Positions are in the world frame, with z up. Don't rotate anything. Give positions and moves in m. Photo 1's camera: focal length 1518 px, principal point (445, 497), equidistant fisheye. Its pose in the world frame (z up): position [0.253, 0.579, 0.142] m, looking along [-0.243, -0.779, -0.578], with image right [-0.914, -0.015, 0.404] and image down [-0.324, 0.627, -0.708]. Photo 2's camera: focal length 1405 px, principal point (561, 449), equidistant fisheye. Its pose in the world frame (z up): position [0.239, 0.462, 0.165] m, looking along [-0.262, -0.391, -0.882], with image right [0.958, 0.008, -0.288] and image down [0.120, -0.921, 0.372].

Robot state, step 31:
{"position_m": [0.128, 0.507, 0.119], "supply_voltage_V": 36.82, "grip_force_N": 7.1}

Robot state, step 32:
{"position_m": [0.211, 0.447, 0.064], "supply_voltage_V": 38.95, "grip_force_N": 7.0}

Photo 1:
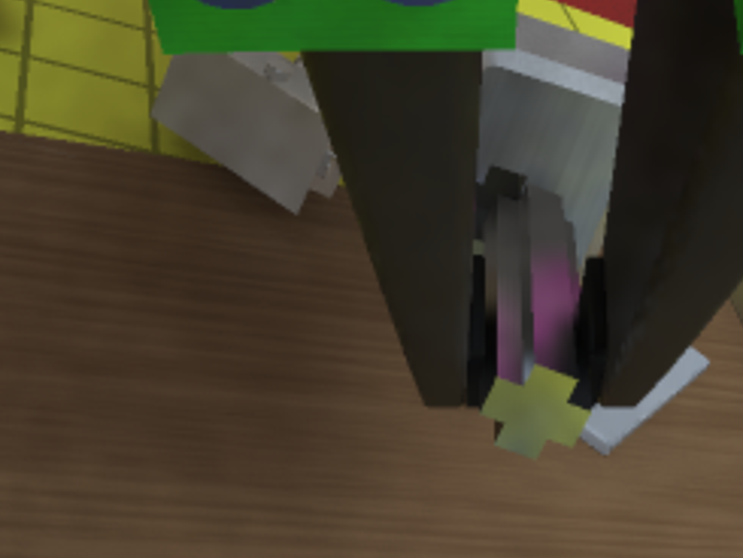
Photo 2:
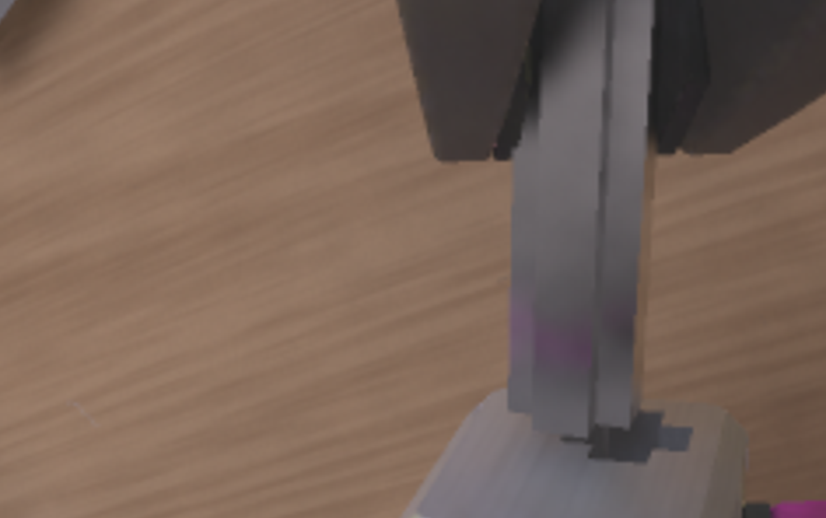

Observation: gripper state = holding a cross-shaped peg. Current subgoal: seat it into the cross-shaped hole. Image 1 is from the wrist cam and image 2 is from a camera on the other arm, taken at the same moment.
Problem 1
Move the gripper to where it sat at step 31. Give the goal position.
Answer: [0.128, 0.507, 0.119]
